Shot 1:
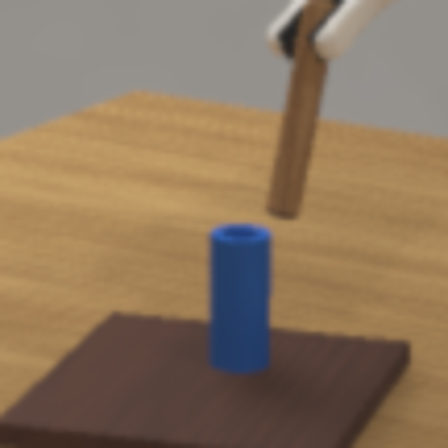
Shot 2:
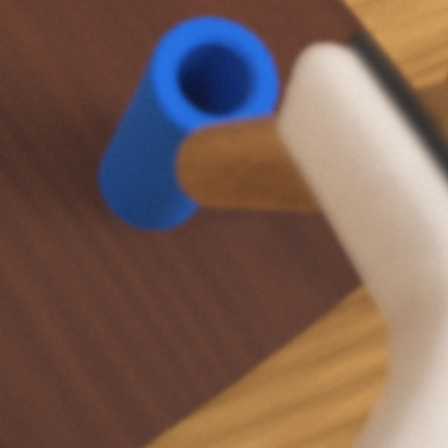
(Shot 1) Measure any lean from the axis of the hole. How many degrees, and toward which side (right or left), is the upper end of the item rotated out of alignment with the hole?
10.1° to the right
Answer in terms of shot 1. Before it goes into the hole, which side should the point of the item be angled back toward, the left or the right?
It should be angled back toward the right.
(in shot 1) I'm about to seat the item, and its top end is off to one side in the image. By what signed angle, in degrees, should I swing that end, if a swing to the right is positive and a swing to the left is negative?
-10.1°
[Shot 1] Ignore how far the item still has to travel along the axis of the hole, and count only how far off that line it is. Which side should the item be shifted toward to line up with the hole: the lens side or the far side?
the lens side
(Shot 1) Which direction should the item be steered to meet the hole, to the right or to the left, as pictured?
It should be steered to the left.
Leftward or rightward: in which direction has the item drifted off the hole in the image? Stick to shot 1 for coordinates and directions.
Rightward
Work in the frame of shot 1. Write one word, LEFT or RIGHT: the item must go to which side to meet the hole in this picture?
LEFT
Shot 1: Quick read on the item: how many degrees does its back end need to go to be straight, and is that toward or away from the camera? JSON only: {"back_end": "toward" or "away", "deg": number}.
{"back_end": "toward", "deg": 17.0}
